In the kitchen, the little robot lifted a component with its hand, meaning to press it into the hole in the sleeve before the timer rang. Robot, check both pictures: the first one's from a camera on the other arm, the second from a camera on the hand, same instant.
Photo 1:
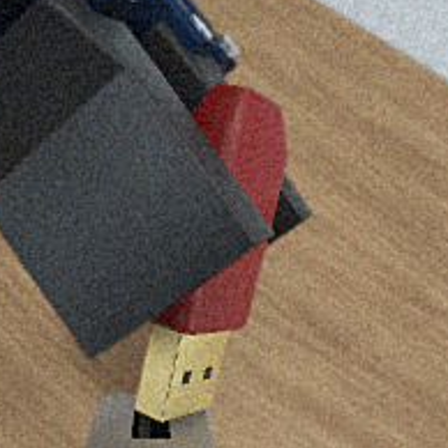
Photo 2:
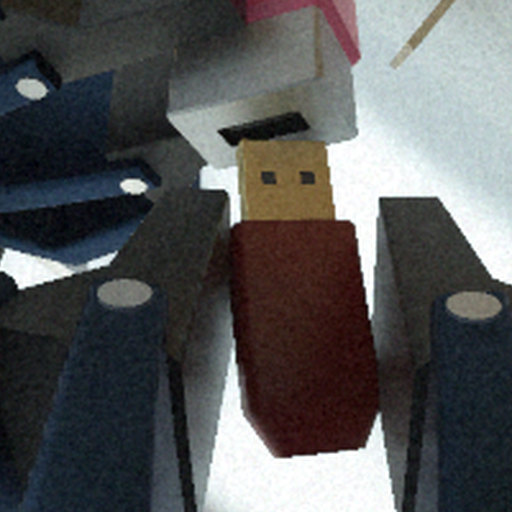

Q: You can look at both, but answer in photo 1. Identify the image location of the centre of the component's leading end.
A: (173, 409)

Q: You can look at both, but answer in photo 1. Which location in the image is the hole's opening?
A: (151, 421)

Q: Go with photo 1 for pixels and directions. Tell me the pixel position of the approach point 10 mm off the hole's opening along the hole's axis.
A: (152, 347)

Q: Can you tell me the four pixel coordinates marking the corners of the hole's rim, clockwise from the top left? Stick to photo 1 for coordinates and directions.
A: (134, 405), (169, 406), (170, 439), (130, 438)

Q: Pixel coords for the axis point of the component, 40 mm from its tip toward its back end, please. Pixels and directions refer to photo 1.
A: (246, 110)

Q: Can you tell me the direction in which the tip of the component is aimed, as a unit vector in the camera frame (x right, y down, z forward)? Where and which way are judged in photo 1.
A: [-0.24, 0.97, 0.04]

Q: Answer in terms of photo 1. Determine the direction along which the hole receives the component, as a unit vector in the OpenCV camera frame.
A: [-0.04, 1.00, 0.06]

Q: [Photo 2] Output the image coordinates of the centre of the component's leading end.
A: (280, 145)

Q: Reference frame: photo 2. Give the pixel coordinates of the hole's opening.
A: (263, 129)

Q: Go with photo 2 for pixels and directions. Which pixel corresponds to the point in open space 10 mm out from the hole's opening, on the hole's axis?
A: (263, 192)

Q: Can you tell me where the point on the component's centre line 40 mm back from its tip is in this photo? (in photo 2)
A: (317, 439)

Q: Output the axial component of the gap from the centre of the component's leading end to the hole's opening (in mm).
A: 1.3 mm

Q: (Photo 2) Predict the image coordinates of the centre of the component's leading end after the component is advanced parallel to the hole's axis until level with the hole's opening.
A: (280, 138)

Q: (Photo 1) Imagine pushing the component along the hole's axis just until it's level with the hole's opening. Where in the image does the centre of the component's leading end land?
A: (173, 418)

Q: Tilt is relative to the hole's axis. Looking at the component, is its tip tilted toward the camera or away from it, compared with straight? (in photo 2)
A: toward

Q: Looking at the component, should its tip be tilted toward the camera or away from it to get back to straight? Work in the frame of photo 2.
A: away

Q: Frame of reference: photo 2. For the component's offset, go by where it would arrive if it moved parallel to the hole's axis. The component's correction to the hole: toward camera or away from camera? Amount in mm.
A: Toward camera, 2.1 mm.

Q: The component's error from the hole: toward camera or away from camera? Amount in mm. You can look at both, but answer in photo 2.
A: Away from camera, 2.1 mm.

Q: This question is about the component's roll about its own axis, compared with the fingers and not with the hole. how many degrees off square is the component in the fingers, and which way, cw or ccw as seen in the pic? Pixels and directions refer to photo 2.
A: 14° cw

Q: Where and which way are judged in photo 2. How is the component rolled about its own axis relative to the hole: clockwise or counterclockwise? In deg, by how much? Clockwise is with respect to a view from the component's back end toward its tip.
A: Clockwise, 35°

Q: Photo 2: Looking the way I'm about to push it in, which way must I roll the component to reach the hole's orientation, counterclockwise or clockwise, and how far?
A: Counterclockwise, 35°.

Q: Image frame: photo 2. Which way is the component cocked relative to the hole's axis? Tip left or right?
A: Left

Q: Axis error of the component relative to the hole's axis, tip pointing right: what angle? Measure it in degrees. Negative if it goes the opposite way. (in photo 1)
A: -11

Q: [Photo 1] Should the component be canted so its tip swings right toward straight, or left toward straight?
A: Right
